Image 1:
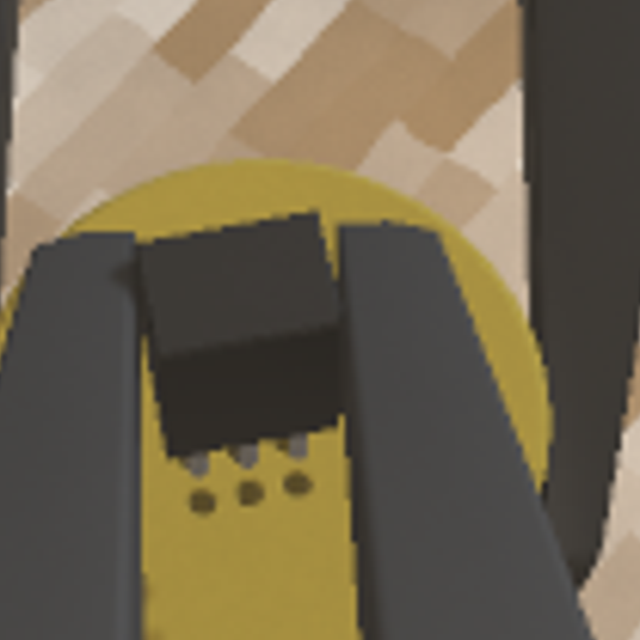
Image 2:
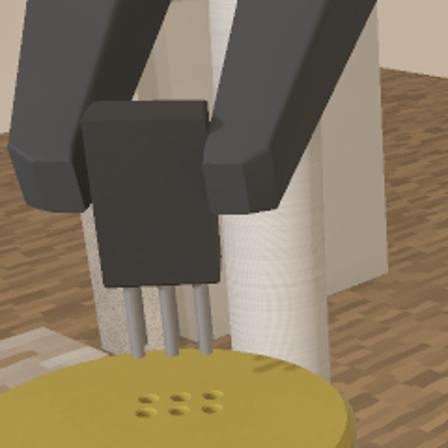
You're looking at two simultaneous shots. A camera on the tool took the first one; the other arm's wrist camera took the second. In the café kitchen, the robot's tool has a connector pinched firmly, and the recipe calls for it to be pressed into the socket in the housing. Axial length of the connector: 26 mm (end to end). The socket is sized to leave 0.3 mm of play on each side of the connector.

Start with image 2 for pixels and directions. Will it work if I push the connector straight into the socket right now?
Yes. It's lined up and straight, so push it straight in.

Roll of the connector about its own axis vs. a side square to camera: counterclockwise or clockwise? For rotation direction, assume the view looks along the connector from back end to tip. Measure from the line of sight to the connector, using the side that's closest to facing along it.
Clockwise

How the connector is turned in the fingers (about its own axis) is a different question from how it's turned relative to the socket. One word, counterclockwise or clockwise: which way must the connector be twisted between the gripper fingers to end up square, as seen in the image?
clockwise

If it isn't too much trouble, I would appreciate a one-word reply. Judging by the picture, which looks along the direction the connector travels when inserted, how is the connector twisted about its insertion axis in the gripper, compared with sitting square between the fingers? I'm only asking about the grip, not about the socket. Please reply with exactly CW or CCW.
CCW
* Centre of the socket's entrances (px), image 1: (244, 470)
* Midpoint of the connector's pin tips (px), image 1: (243, 437)
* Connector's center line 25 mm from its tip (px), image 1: (237, 286)
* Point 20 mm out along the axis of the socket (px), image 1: (240, 361)
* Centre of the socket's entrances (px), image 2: (179, 403)
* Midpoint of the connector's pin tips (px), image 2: (173, 347)
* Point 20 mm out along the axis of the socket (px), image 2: (159, 229)
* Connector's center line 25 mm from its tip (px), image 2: (147, 114)
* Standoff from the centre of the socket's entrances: 6.7 mm
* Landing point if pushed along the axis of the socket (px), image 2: (179, 403)
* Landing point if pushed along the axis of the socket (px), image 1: (244, 471)

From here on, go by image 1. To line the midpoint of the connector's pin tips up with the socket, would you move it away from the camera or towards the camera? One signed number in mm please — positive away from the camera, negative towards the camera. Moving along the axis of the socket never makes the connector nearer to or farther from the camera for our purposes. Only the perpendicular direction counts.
0.1

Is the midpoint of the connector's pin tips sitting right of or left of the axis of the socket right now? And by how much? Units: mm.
0.0 mm
